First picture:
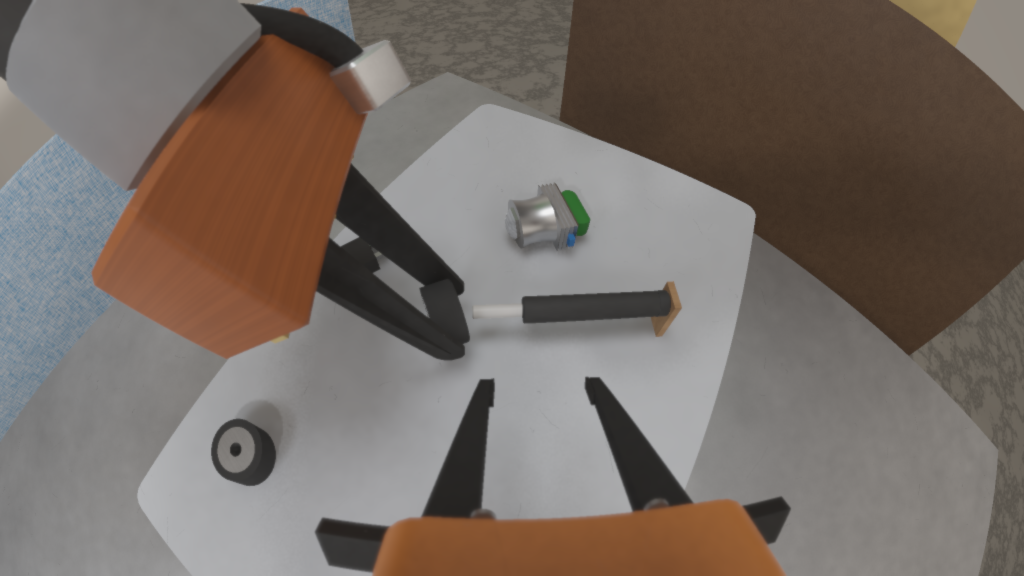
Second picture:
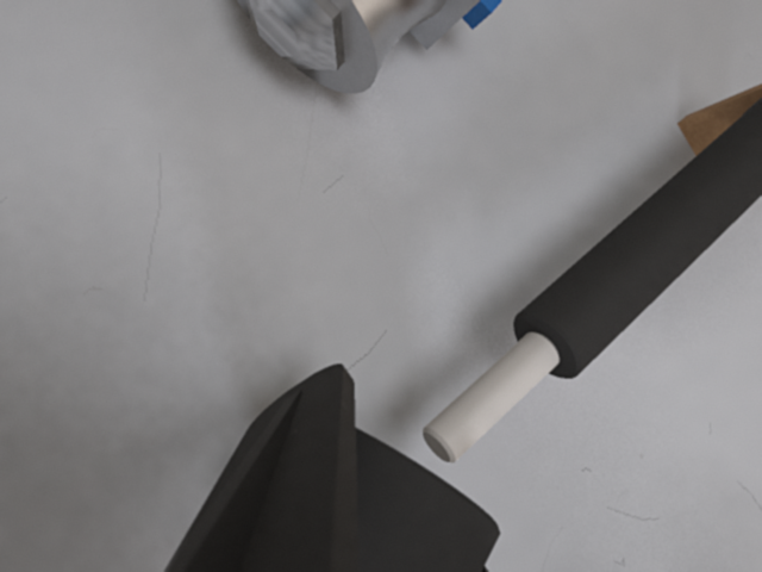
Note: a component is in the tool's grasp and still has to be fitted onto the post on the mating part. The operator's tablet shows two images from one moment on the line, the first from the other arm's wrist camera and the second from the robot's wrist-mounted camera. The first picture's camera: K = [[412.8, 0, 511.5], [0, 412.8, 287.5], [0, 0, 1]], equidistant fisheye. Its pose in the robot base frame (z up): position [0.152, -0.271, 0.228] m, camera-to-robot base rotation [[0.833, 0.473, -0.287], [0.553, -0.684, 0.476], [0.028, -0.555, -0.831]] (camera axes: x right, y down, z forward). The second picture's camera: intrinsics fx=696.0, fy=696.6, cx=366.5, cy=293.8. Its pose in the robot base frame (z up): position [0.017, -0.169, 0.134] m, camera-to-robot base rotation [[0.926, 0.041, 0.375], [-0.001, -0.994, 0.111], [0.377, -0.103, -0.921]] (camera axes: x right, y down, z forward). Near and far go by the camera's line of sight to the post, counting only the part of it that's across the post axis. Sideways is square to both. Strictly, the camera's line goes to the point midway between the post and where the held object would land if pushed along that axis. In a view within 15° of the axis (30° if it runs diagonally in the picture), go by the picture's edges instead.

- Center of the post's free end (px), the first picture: (472, 312)
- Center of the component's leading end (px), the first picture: (459, 310)
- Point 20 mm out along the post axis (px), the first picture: (437, 313)
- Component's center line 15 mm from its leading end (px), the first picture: (434, 318)
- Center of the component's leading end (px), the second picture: (398, 469)
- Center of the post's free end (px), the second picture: (436, 447)
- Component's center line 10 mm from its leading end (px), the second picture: (367, 523)
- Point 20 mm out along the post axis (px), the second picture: (348, 529)
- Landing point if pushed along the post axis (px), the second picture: (430, 439)
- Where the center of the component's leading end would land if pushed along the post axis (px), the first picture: (472, 309)
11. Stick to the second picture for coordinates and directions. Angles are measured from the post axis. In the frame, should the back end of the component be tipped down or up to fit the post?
up
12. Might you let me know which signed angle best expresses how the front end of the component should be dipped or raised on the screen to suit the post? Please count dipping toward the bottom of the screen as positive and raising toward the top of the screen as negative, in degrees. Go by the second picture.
+17°
